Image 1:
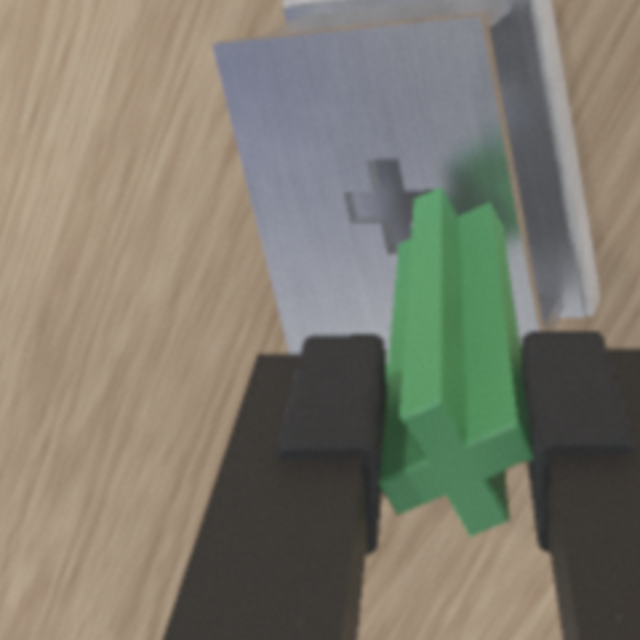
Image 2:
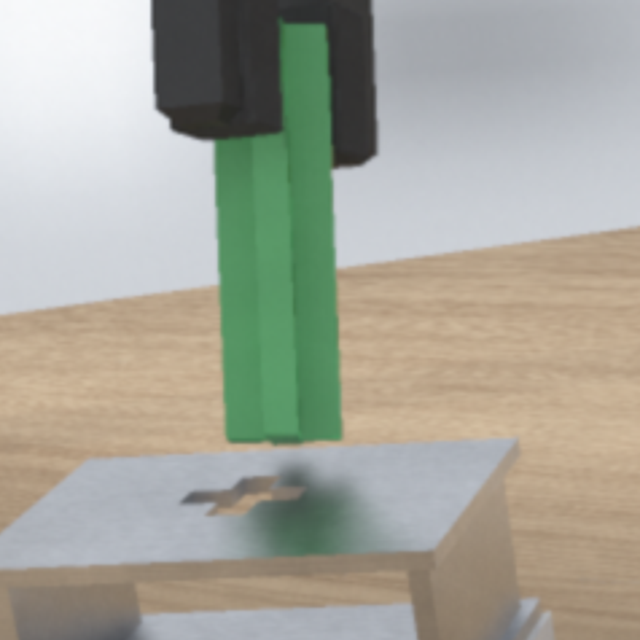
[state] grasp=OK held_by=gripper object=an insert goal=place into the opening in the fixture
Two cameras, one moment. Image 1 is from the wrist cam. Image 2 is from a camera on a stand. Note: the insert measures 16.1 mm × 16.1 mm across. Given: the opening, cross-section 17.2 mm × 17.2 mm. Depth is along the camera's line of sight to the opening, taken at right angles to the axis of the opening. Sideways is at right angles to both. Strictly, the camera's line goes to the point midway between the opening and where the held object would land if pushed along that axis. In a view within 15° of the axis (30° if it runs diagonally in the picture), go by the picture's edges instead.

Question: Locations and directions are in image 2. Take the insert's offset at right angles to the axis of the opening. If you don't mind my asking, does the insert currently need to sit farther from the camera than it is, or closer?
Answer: closer
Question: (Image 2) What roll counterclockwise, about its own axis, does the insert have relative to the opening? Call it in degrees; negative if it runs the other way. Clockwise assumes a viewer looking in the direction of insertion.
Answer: 16
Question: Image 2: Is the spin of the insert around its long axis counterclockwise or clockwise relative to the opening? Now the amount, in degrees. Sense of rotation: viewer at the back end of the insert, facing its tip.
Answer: 16° counterclockwise
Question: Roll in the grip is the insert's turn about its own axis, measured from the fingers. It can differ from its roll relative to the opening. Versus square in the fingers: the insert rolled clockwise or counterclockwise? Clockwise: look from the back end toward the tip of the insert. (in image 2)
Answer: Counterclockwise
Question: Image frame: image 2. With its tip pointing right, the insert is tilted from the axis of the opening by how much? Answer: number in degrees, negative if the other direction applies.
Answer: -7
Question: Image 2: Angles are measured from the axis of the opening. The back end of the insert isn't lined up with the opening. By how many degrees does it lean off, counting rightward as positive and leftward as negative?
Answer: +7°
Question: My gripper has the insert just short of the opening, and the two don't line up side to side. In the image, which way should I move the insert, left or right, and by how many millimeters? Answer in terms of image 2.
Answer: Left, 6.8 mm
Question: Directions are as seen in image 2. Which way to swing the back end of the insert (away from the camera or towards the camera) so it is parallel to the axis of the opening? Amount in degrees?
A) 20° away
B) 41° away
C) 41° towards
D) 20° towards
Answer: D
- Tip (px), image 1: (450, 234)
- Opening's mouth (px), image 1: (392, 207)
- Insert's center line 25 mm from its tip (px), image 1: (452, 313)
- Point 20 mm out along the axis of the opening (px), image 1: (339, 264)
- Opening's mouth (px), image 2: (243, 495)
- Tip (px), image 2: (284, 441)
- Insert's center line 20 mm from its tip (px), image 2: (278, 298)
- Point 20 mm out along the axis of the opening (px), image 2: (219, 354)
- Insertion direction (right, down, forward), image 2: [0.09, 0.92, 0.39]
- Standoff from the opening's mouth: 4.1 mm
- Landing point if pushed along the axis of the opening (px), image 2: (289, 469)
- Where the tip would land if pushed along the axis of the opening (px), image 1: (459, 223)
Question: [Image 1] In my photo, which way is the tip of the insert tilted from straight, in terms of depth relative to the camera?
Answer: Away from the camera
